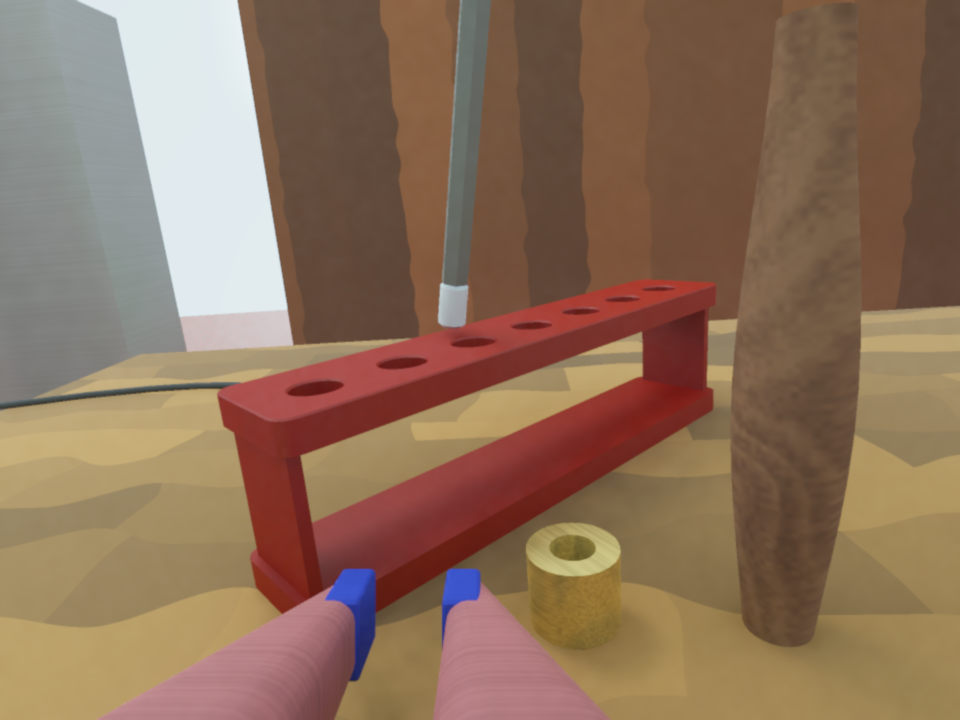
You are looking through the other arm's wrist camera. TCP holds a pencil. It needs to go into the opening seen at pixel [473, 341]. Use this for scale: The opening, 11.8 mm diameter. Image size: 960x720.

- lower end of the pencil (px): (451, 325)
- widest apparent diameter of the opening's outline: 44 px
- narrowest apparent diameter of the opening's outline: 10 px
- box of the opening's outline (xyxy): [451, 336, 495, 347]
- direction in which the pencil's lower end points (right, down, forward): [-0.09, 0.91, 0.39]
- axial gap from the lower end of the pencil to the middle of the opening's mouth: 2.3 mm
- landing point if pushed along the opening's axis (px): (452, 333)
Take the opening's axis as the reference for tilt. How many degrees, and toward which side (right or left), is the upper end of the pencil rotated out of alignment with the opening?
9° to the right
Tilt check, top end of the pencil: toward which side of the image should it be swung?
Left
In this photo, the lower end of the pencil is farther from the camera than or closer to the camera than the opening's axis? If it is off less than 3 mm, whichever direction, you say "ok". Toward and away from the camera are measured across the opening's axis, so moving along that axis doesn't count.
farther
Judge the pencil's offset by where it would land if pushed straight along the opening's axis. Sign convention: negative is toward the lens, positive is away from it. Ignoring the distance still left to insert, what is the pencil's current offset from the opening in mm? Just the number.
12.3
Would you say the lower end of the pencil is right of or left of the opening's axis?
left
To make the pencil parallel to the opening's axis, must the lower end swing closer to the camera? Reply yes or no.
yes
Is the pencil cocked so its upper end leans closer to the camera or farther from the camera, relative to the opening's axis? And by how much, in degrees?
closer, 9 degrees
